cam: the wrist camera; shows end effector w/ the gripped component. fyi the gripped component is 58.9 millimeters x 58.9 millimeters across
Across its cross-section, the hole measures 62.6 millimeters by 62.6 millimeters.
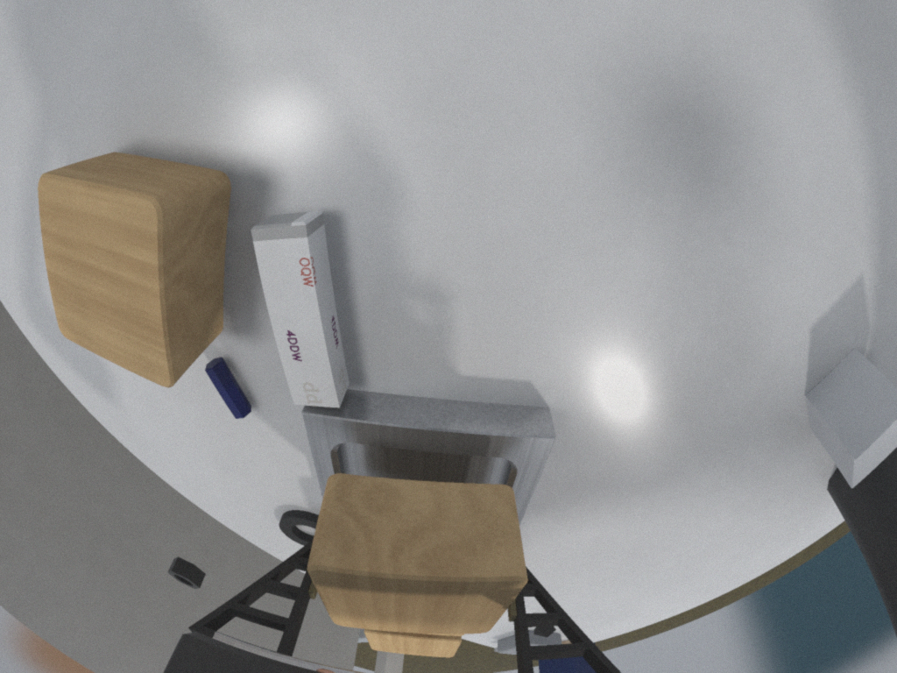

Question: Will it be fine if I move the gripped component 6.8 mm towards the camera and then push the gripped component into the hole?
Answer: No. That move goes the wrong way. Tilt the gripped component's tail end 4° left, pivoting on its leading end. Move the gripped component 6.8 mm away from the camera. Then slide it straight in.
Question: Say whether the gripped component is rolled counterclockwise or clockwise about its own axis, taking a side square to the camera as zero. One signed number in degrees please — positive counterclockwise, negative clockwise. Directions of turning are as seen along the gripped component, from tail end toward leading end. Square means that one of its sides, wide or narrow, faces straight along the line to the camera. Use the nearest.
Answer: -2
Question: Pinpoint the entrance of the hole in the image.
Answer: (420, 505)
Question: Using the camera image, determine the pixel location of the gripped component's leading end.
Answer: (417, 526)
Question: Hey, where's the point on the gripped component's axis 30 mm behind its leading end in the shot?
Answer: (414, 603)
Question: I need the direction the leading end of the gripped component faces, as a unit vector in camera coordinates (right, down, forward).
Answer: [-0.02, -0.52, 0.85]
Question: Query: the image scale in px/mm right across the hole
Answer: 2.5
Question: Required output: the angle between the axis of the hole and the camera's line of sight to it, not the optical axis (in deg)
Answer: 57°
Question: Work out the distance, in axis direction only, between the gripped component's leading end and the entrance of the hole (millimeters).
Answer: 14.0 mm
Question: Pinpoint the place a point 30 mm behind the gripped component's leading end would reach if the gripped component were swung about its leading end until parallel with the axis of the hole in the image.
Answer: (408, 603)
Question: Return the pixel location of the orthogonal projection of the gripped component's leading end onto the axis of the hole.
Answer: (417, 535)
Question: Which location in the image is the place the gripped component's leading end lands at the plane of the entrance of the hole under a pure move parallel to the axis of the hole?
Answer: (420, 495)
